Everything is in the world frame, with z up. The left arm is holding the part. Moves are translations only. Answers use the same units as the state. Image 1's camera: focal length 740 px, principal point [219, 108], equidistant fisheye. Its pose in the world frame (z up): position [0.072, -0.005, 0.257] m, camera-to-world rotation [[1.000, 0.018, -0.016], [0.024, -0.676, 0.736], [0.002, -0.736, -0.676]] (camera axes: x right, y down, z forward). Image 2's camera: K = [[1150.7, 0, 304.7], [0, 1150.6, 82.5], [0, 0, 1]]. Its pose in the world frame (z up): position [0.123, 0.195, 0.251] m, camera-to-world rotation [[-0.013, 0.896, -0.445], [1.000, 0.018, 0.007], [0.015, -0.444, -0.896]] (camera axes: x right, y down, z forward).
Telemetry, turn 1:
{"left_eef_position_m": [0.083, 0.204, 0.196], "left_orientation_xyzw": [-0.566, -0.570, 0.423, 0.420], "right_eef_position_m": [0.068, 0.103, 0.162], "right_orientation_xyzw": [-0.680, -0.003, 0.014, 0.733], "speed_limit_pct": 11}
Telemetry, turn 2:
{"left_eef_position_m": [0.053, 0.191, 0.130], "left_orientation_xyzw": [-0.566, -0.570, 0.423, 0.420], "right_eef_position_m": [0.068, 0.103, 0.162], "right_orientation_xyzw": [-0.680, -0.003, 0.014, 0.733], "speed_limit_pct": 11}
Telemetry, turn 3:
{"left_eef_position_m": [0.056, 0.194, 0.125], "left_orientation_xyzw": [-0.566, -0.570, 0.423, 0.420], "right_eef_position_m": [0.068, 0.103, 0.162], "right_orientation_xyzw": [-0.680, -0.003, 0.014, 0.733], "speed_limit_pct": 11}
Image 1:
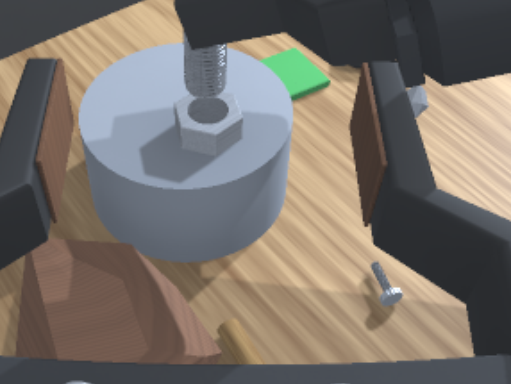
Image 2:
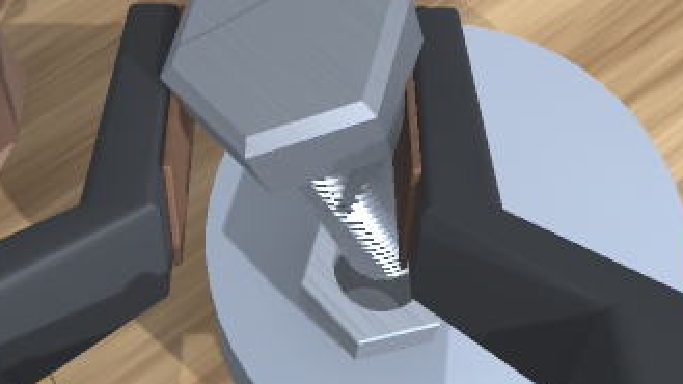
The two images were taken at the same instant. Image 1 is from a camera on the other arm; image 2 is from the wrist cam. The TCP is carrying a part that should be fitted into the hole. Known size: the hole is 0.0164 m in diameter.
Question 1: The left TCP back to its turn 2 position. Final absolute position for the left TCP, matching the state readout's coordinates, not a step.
[0.053, 0.191, 0.130]

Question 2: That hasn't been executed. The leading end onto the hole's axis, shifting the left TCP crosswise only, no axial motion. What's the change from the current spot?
[0.001, 0.000, 0.000]

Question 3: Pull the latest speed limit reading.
11%
